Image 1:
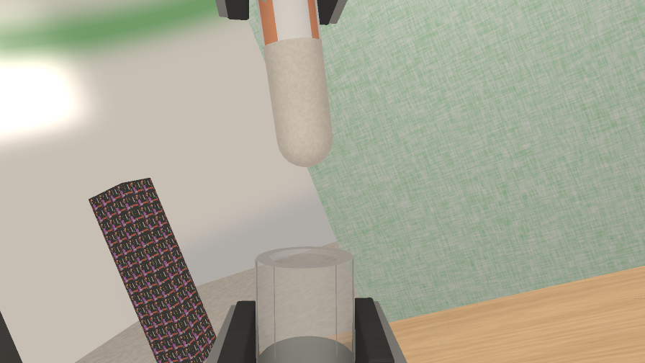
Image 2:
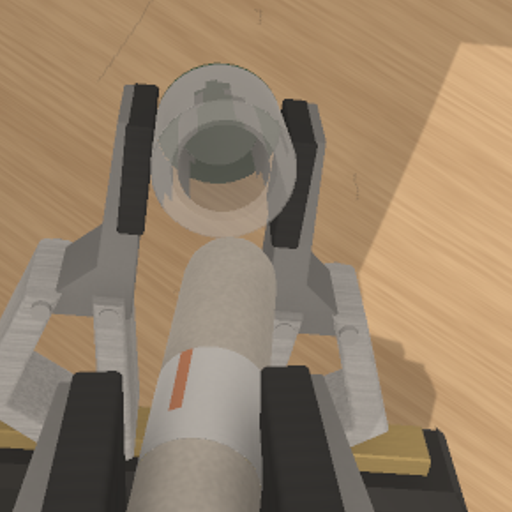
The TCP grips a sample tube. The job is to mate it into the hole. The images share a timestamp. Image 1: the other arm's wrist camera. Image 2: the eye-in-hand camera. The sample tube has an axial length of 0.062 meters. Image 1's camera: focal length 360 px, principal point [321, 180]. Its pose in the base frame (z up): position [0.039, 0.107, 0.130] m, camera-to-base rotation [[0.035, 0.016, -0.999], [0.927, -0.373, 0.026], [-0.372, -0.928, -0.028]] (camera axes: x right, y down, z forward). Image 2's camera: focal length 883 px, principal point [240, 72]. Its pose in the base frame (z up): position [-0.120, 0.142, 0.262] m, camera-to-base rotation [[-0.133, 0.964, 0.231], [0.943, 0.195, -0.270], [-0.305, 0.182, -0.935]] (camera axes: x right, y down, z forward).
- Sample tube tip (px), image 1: [308, 166]
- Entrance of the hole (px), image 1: [304, 255]
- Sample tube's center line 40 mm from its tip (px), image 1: [287, 6]
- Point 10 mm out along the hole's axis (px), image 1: [304, 220]
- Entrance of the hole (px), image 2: [224, 171]
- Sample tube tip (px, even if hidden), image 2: [233, 258]
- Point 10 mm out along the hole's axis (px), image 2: [226, 190]
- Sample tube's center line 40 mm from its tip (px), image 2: [204, 444]
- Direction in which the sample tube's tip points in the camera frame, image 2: [0.08, -0.38, 0.92]
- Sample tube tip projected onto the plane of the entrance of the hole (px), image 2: [226, 199]
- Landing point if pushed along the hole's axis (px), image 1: [309, 260]
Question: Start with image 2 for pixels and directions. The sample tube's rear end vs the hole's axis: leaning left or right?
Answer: Left
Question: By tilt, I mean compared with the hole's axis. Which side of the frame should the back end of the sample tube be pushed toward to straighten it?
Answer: Right
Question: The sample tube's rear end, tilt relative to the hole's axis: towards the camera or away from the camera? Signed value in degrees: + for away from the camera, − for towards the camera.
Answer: 7
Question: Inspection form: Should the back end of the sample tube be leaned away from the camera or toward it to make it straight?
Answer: The back end should be leaned 7° toward the camera.
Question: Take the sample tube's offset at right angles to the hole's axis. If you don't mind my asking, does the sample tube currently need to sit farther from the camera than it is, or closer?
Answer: closer
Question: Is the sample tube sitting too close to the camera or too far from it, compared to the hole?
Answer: Too far
